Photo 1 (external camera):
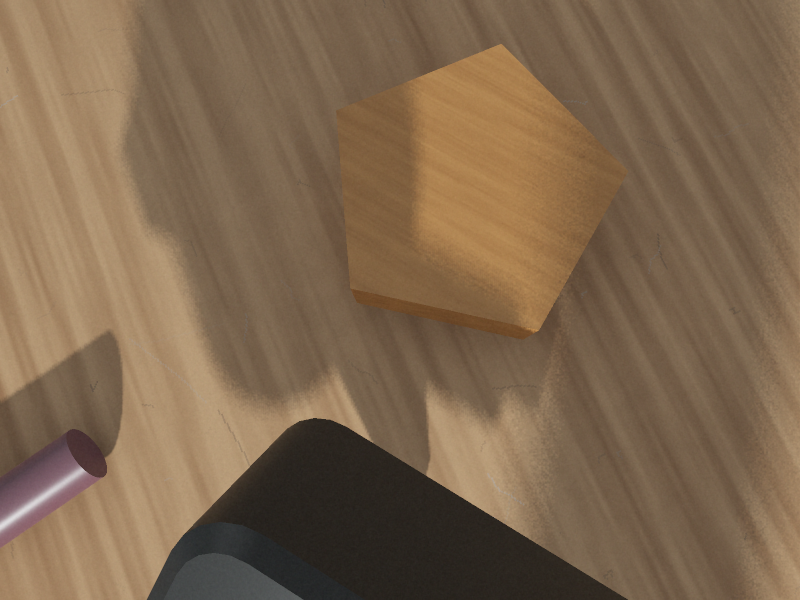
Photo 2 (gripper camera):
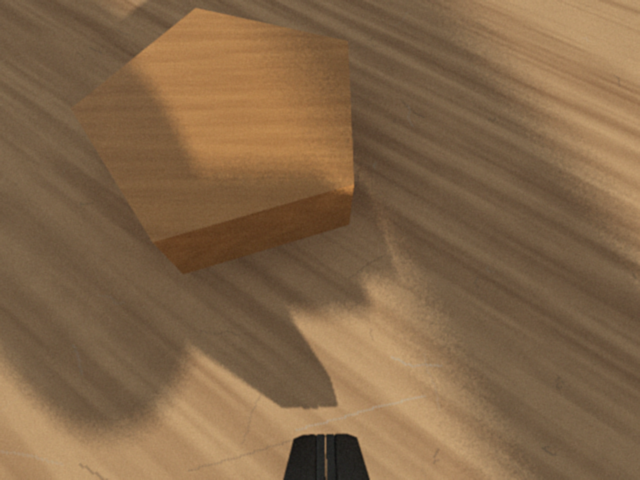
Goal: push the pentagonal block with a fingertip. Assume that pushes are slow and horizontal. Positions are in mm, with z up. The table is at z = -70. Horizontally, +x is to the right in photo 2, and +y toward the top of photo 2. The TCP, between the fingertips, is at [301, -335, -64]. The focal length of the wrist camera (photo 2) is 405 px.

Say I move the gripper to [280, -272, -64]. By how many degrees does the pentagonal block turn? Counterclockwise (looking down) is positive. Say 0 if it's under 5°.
0

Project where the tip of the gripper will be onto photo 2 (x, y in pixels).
[254, 203]

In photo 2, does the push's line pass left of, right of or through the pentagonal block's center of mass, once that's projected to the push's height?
Through it

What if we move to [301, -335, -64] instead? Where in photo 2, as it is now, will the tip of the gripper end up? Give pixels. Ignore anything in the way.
[326, 438]

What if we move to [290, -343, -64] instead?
[276, 477]
